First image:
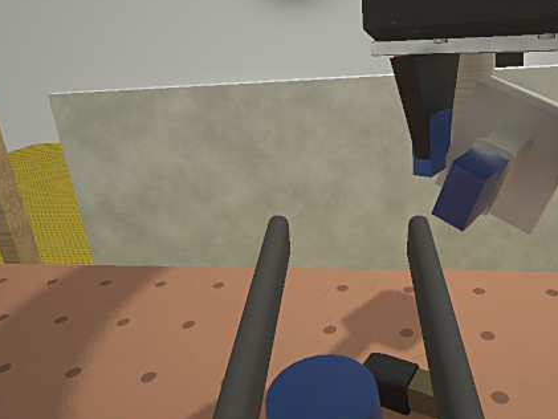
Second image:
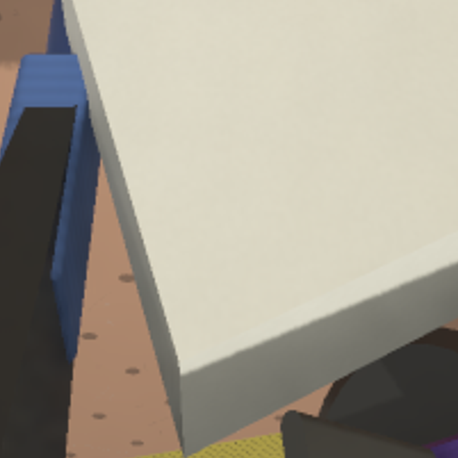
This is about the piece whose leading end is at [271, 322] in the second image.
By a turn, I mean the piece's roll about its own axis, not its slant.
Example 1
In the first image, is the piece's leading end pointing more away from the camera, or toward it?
toward
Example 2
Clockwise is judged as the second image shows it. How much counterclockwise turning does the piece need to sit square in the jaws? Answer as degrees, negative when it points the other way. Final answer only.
-22
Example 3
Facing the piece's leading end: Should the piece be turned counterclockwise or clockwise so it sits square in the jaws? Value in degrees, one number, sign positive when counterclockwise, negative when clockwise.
22
